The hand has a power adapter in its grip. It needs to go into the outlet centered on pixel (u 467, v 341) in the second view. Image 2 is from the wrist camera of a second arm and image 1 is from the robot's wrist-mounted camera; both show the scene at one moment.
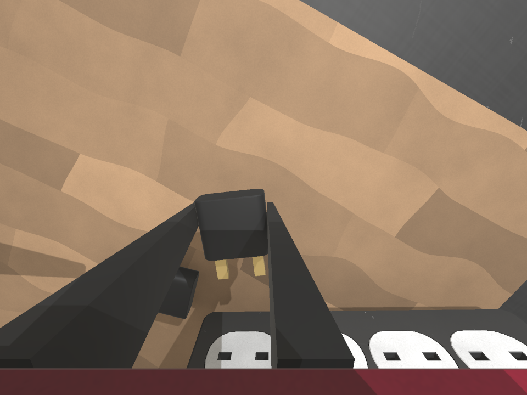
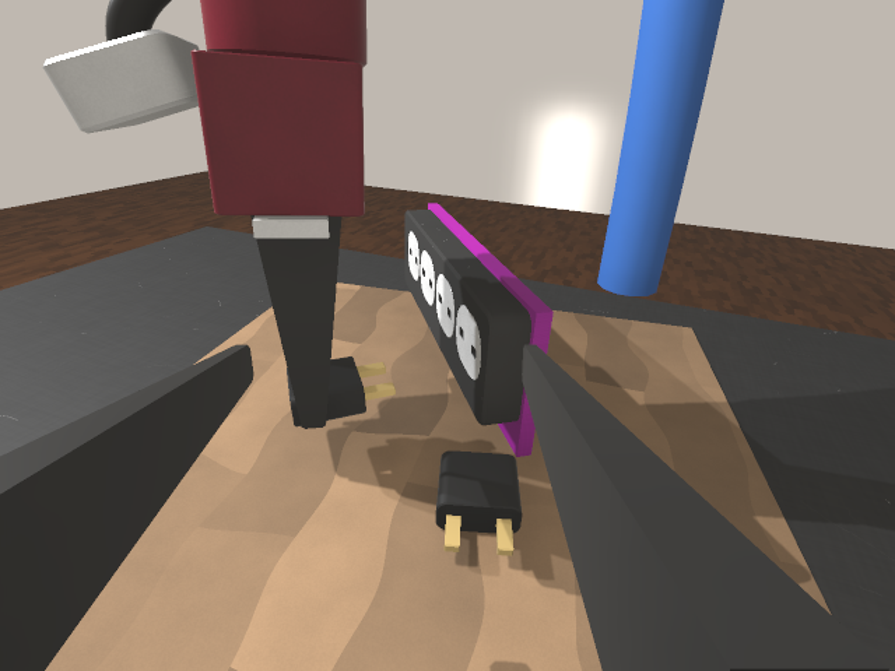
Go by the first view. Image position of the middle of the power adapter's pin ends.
x=242, y=276
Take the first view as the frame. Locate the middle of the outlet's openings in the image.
x=243, y=356
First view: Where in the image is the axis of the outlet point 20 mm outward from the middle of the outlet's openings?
x=241, y=329
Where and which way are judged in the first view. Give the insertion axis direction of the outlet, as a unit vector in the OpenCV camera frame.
[0.04, 0.95, 0.30]
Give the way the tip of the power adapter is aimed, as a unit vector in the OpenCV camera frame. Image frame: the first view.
[0.11, 0.96, 0.25]
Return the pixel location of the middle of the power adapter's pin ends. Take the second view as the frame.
x=389, y=377
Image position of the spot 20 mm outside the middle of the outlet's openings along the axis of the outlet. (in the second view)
x=431, y=345
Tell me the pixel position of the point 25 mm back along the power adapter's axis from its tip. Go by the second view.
x=342, y=386
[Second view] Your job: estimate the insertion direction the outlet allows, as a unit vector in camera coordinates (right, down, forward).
[0.96, -0.09, 0.25]
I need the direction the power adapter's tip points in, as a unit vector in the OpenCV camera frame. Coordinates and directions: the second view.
[0.94, -0.16, 0.29]
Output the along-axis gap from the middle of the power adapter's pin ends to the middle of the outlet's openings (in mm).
42.4
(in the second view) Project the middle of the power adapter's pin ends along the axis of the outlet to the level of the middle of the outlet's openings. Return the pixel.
x=465, y=369
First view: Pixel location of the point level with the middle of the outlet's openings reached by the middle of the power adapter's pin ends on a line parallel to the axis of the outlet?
x=246, y=331
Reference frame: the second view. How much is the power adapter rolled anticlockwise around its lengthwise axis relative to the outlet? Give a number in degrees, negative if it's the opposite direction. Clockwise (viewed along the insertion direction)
1.8
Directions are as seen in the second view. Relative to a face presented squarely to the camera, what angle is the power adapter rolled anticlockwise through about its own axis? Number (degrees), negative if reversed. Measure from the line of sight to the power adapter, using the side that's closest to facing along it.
-31.8
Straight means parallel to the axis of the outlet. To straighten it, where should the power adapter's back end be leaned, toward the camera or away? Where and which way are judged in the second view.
It should be leaned away from the camera.
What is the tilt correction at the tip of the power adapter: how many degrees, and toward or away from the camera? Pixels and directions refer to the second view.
2.1° toward the camera
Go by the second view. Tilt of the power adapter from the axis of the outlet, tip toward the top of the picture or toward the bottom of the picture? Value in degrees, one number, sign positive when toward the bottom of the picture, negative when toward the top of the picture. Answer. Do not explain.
-4.2
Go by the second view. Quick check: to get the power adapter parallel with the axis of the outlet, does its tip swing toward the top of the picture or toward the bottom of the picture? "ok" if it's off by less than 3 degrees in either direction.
Down
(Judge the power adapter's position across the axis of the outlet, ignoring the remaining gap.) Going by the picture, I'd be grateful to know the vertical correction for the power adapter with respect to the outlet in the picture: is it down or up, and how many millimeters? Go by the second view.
Up, 14.7 mm
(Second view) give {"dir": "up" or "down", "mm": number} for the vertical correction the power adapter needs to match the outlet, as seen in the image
{"dir": "up", "mm": 14.7}
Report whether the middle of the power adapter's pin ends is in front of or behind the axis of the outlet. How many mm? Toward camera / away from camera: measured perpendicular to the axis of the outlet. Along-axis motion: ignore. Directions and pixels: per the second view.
9.0 mm behind
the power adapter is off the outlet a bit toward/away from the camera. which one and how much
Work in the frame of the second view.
away, 9.0 mm
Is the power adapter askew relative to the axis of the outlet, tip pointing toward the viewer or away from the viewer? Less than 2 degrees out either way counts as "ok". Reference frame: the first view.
Toward
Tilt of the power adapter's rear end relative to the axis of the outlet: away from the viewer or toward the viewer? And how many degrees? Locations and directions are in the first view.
3.1 degrees away
